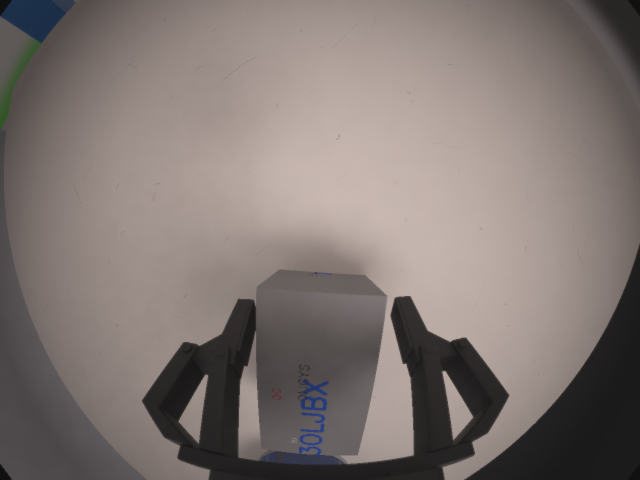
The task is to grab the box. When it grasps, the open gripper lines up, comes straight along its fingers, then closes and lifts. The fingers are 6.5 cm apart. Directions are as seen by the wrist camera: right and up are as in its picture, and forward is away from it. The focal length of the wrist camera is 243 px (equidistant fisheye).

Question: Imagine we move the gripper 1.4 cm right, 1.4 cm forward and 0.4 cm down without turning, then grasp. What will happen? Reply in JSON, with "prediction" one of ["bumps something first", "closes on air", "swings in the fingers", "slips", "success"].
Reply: {"prediction": "bumps something first"}

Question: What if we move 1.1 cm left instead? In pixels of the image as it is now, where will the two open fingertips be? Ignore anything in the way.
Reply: (235, 308) and (370, 308)

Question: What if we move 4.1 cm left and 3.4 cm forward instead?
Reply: (210, 290) and (309, 292)

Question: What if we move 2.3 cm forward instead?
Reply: (266, 297) and (380, 295)

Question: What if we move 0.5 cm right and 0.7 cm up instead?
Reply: (266, 295) and (403, 292)

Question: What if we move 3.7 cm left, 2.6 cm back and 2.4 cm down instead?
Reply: (170, 366) and (313, 383)
